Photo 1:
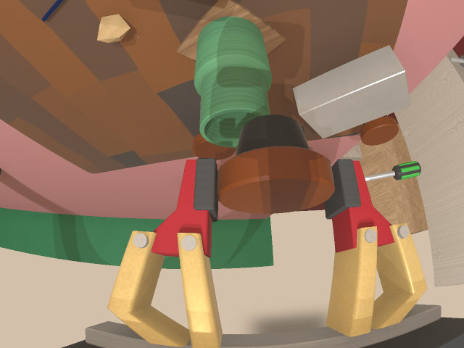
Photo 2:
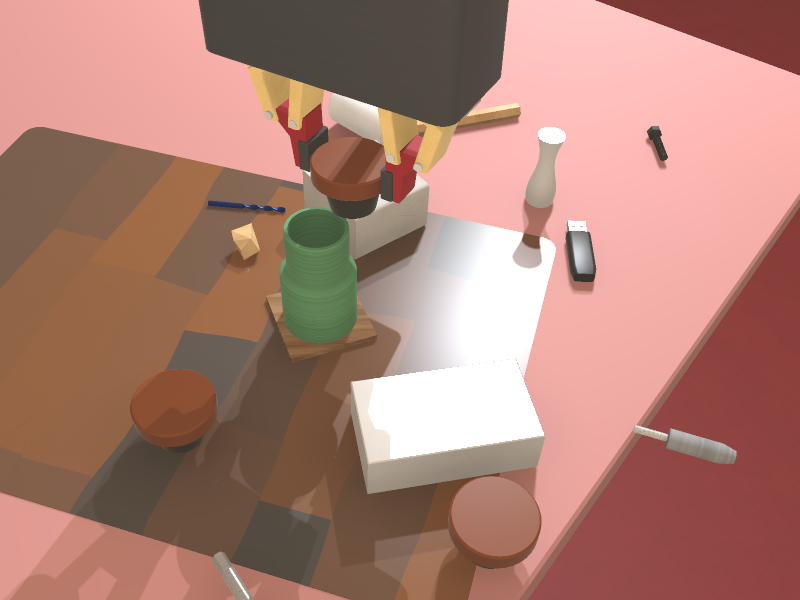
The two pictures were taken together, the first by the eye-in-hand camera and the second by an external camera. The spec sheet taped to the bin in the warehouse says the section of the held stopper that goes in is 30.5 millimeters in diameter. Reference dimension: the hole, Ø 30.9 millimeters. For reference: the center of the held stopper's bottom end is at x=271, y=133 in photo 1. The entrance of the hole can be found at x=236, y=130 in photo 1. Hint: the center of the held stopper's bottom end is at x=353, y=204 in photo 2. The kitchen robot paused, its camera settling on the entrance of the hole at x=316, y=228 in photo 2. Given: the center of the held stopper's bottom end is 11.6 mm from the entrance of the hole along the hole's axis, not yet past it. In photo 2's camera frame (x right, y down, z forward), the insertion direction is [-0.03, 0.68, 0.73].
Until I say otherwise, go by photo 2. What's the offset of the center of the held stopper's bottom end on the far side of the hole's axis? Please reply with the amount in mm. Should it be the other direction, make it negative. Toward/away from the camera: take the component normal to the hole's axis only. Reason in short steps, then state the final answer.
Photo 2: leading end at x=353, y=204, hole at x=316, y=228
Photo 1: leading end at x=271, y=133, hole at x=236, y=130
Let g be the gap along the axis, d the offset away from photo 2's camera, and s the offset to the right in photo 2
s ≈ 20.1 mm
In photo 2 it looks 11.9 mm out along the axis: 0.74 g + 0.67 d - 0.02 s = 11.9
In photo 1 it looks 1.7 mm out along the axis: 0.84 g - 0.46 d - 0.28 s = 1.7
Solving: g = 11.7 mm, d = 5.4 mm
=> 5.4

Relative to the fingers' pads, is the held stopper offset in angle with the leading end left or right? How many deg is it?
0°

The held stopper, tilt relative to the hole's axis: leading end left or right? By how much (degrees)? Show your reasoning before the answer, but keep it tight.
Leading end at x=353, y=204
20 mm back along its center line: x=352, y=173
If it were straight, that would be at x=353, y=174
The difference has a component of 0.8 px left
At about 1.94 px/mm, that's 0.8 / 1.94 = 0.4 mm
Its rear end leans asin(0.4 / 20) = 1° that way, so its leading end points right
=> Right, 1°

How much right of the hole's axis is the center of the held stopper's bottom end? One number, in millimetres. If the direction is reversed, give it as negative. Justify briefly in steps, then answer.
Leading end at x=353, y=204, hole at x=316, y=228
Gap along the axis ≈ 11.6 mm
Pushed straight in, it lands at x=353, y=220
Its miss has a component of 37.4 px right
Scale that way ≈ 1.86 px/mm
Offset = 37.4 / 1.86 = 20.1 mm
=> 20.1
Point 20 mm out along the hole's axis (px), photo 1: x=238, y=168
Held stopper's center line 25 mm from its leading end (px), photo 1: x=275, y=190
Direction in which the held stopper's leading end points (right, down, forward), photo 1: [0.00, -0.92, 0.40]
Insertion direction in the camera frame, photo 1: [-0.04, -0.93, 0.38]
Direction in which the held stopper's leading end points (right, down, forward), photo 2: [-0.01, 0.71, 0.70]
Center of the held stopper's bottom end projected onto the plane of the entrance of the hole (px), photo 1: x=267, y=110

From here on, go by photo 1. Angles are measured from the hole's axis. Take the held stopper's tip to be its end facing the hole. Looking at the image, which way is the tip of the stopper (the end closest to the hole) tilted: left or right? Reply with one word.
right

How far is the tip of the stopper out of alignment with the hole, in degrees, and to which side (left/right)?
2 degrees, right
